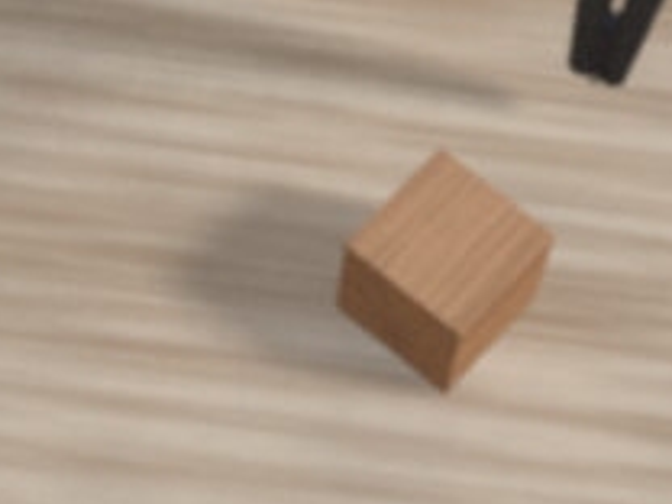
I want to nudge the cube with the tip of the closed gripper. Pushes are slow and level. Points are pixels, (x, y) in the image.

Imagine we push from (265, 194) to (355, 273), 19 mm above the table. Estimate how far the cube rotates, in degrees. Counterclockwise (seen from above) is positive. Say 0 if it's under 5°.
20
